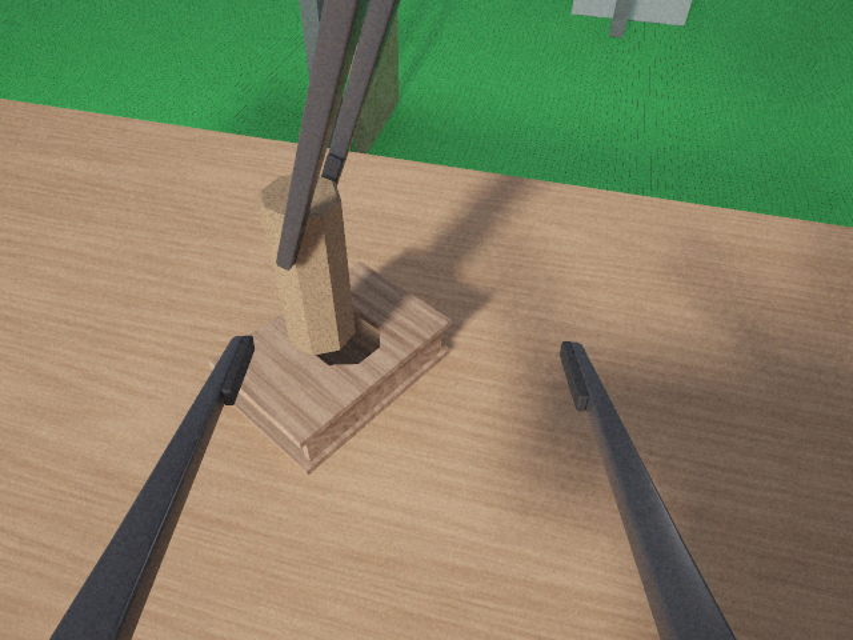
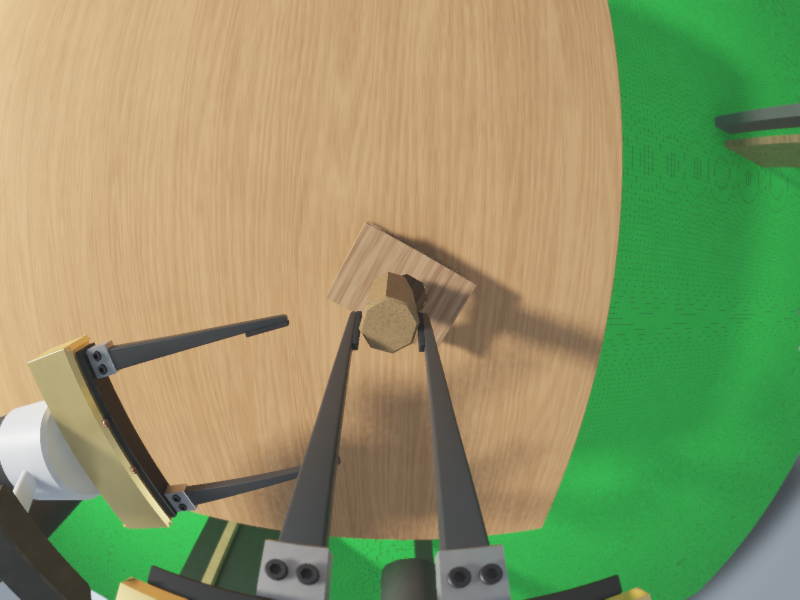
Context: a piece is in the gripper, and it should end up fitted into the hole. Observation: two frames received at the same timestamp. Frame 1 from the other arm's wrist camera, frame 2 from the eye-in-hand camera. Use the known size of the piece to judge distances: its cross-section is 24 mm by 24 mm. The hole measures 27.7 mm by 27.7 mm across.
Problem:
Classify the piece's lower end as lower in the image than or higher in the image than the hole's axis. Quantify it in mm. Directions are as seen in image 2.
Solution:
higher, 5.5 mm
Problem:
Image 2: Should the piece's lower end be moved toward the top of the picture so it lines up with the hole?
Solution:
no
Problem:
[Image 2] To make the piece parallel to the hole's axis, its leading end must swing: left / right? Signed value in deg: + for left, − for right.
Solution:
0
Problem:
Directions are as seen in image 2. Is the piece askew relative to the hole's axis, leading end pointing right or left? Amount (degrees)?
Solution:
0°
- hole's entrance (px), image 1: [344, 337]
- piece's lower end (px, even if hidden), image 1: [321, 331]
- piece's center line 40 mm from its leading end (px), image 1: [308, 249]
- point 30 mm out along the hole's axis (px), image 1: [337, 282]
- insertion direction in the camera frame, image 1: [-0.01, 0.69, 0.72]
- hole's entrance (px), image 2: [404, 297]
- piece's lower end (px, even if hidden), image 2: [390, 292]
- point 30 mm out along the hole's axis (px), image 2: [405, 310]
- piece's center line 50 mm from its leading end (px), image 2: [389, 318]
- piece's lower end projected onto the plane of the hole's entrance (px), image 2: [390, 288]
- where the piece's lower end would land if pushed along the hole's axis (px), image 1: [324, 350]
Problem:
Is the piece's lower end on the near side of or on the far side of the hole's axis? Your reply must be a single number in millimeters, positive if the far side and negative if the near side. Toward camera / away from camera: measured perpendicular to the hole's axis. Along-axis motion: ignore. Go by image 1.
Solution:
-5.3
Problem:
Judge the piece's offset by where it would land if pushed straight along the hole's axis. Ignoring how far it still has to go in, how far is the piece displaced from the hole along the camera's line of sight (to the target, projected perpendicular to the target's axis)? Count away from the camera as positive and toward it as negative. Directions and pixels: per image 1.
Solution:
-5.3 mm
